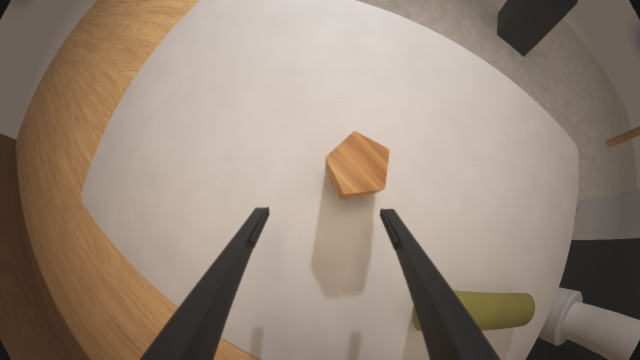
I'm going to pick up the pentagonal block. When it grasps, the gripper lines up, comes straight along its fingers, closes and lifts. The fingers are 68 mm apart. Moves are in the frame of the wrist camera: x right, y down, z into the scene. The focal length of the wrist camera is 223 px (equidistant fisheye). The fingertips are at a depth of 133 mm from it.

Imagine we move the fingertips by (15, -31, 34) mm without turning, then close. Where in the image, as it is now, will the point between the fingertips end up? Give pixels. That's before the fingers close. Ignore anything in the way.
(344, 164)

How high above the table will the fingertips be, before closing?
24 mm

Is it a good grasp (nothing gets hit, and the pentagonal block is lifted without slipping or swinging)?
Yes.
